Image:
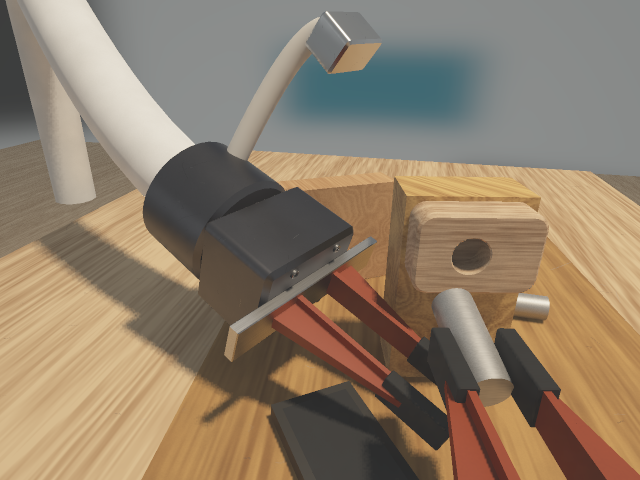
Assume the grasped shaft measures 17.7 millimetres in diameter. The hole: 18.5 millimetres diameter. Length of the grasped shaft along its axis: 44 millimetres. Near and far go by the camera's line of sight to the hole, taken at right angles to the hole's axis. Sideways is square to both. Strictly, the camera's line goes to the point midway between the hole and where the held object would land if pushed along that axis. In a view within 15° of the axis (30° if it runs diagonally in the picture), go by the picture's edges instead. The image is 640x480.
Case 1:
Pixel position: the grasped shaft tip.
(451, 302)
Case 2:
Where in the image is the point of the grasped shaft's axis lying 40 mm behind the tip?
(484, 382)
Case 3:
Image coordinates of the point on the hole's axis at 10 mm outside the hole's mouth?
(478, 266)
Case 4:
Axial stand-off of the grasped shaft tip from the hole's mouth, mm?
24.4 mm
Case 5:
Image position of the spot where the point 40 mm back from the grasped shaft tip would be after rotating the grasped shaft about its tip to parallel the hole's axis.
(484, 364)
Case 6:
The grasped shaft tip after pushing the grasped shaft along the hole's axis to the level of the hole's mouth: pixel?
(437, 275)
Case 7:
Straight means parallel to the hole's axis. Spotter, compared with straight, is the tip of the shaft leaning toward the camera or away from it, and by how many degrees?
Toward the camera, 13°
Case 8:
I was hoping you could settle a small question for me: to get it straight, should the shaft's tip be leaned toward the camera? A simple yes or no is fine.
No
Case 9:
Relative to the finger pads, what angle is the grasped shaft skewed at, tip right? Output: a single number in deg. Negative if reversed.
-4
